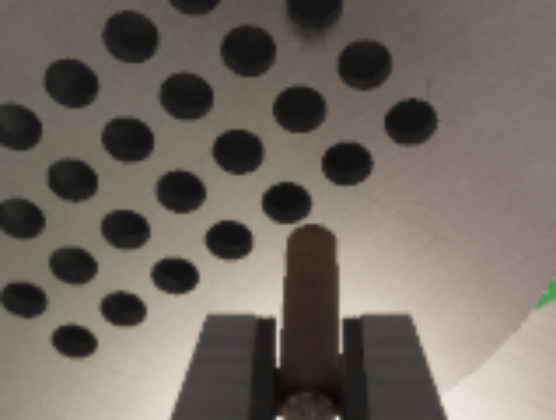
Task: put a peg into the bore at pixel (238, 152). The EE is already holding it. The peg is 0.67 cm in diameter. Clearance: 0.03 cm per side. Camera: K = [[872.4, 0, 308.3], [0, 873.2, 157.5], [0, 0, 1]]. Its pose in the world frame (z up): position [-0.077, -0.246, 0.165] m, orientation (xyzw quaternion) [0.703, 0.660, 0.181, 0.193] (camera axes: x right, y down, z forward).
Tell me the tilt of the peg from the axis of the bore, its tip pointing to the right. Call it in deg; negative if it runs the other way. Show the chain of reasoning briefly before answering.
Tip at (312, 242)
20 mm back along its center line: (309, 349)
If it were straight, that would be at (312, 349)
The difference has a component of 3.0 px to the left
At about 9.0 px/mm, that's 3.0 / 9.0 = 0.3 mm
Its back end leans asin(0.3 / 20) = 1° that way, so its tip points to the right
=> 1
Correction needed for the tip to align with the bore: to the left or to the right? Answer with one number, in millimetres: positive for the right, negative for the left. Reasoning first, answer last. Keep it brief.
Tip at (312, 242), bore at (238, 152)
Gap along the axis ≈ 11.5 mm
Pushed straight in, it lands at (311, 193)
Its miss has a component of 75.8 px to the right
Scale that way ≈ 7.15 px/mm
Offset = 75.8 / 7.15 = 10.6 mm
=> -10.6
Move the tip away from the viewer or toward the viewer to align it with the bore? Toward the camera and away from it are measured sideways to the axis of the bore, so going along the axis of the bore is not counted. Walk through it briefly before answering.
Tip at (312, 242), bore at (238, 152)
Gap along the axis ≈ 11.5 mm
Pushed straight in, it lands at (311, 193)
Its miss has a component of 37.0 px away from the viewer
Scale that way ≈ 6.08 px/mm
Offset = 37.0 / 6.08 = 6.1 mm
=> Toward
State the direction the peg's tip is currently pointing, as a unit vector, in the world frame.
[0.00, 0.02, -1.00]
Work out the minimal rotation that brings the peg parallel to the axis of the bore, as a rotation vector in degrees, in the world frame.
[-1, 0, 0]
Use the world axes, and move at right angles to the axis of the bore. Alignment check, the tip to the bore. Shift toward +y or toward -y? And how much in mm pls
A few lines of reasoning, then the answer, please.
Move to the right ≈ -10.6 mm, along [0.13, 0.99, 0.00]
Move away from the viewer ≈ -6.1 mm, along [0.99, -0.13, 0.00]
y: -10.6 × 0.99 + -6.1 × -0.13 = -9.7 mm
=> -y, 9.7 mm
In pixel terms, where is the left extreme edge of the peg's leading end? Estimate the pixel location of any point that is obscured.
(291, 240)
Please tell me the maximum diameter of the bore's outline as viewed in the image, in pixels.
53 px
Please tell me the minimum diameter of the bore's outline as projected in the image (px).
45 px
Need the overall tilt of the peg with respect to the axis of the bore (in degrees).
1 degree
